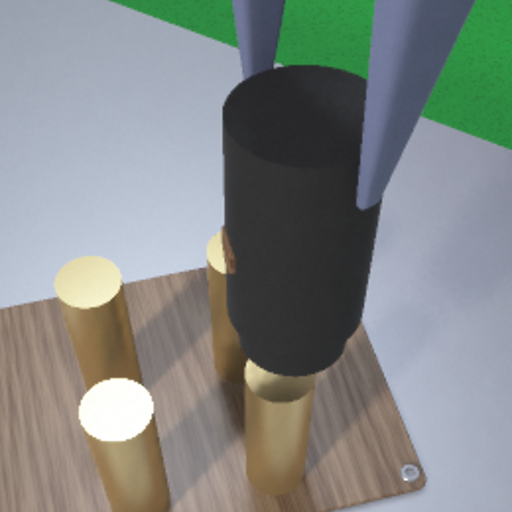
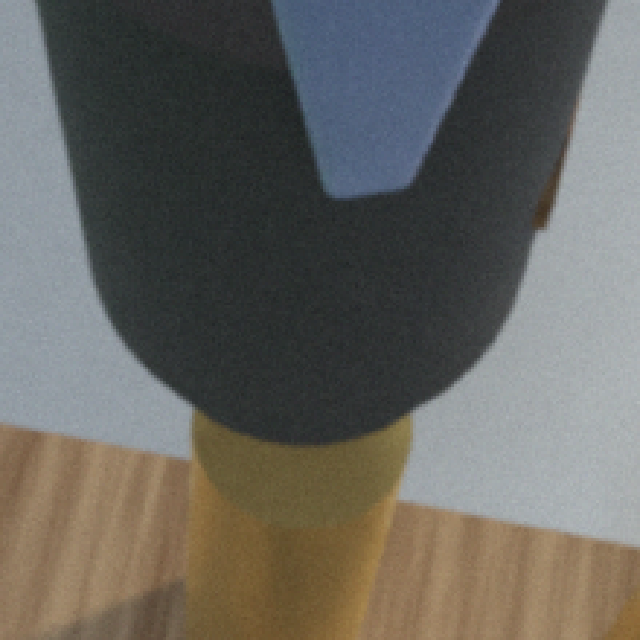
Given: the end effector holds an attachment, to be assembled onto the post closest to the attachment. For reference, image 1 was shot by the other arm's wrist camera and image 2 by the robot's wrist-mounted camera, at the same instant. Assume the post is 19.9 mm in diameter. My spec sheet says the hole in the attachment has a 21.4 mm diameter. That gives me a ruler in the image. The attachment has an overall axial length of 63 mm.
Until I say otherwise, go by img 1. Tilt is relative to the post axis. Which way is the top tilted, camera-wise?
Away from the camera.
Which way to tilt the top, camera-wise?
Toward the camera.
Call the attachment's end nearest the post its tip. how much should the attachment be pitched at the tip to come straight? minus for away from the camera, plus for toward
-5°
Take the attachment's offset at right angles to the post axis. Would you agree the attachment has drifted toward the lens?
Yes
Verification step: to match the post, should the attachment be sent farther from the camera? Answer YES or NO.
YES
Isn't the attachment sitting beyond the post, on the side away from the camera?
No
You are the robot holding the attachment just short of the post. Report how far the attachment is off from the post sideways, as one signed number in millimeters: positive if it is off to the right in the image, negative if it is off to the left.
+3 mm
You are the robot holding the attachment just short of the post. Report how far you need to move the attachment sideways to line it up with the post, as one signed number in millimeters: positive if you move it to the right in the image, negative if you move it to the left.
-3 mm
